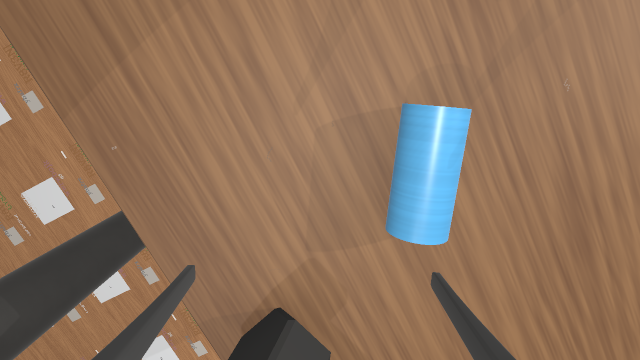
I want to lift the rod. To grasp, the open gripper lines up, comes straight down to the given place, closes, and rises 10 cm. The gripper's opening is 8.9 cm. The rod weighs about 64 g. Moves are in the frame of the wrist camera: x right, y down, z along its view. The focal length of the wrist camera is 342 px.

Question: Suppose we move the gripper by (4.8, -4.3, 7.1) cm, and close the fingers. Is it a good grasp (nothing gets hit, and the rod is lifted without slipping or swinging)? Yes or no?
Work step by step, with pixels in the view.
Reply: Open fingertips: (322, 166) and (474, 171)
Their height above the table: 0.9 cm
Way in: clear.
The fingers overlap it by 2.6 cm from their tips.
Width at the pads: 3.5 cm
Once gripped, the pads press on it head-on.
Weight: about 64 g
Center of mass: (425, 171), 0.0 cm horizontally from the middle of where it's gripped
The pads can hold that.
Answer: Yes

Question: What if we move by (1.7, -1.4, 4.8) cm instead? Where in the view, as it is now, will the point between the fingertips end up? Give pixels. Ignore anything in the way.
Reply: (347, 221)
